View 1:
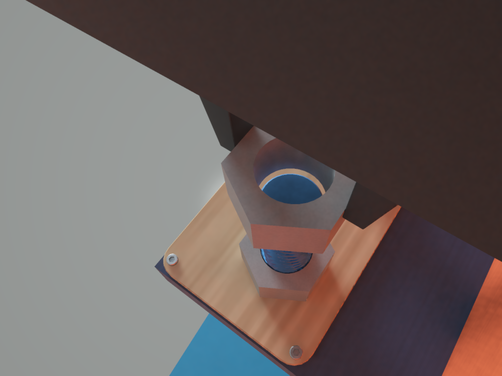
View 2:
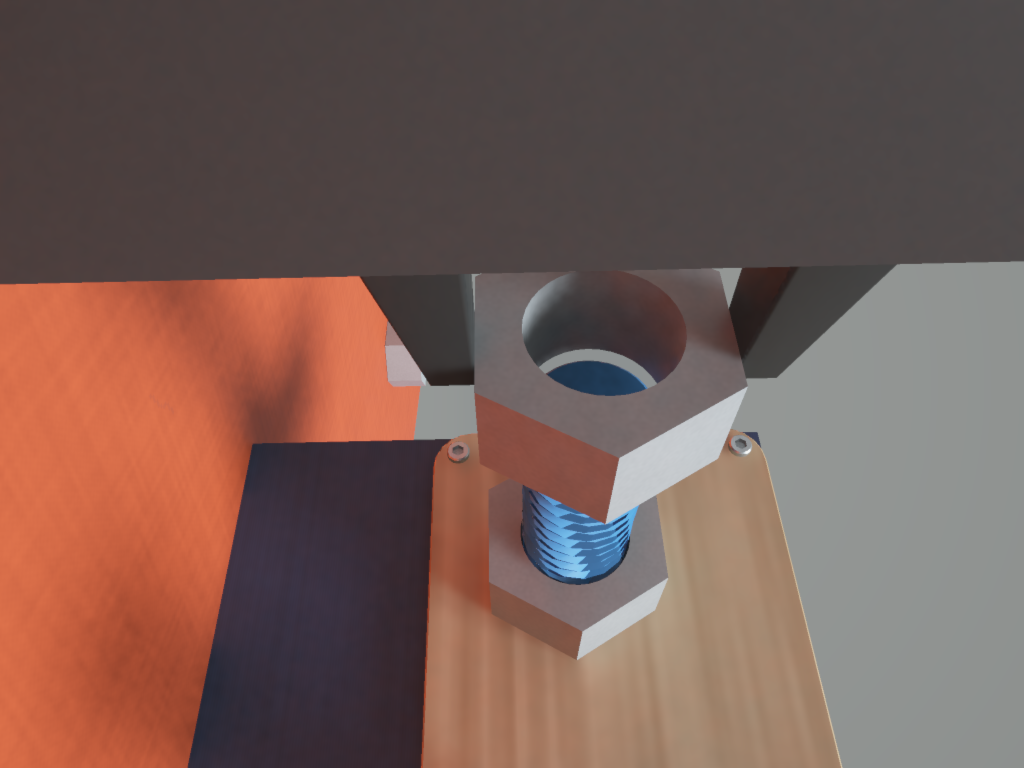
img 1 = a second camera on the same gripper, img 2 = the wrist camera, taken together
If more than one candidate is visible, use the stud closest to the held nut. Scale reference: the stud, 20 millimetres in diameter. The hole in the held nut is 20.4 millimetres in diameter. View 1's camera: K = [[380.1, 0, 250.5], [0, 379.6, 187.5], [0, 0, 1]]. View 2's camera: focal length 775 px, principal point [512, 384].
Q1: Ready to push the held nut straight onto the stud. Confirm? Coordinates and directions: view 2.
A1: Yes. It's lined up and straight, so slide it straight on.
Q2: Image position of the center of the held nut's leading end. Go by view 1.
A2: [291, 198]
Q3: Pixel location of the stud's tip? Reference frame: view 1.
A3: [291, 200]
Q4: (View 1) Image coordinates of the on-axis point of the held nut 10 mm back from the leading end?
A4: [292, 181]
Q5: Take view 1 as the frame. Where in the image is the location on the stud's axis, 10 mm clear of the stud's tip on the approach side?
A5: [292, 184]
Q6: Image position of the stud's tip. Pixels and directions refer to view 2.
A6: [591, 411]
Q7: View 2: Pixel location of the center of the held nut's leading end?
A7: [593, 405]
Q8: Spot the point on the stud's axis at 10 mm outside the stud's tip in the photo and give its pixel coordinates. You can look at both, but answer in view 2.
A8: [597, 369]
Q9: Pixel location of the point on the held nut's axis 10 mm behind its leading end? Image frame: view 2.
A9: [599, 362]
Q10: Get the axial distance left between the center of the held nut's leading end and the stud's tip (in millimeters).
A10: 1 mm
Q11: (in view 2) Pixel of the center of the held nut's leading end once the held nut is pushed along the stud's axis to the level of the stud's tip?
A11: [592, 411]
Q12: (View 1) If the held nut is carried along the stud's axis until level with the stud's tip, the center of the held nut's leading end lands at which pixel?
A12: [290, 200]
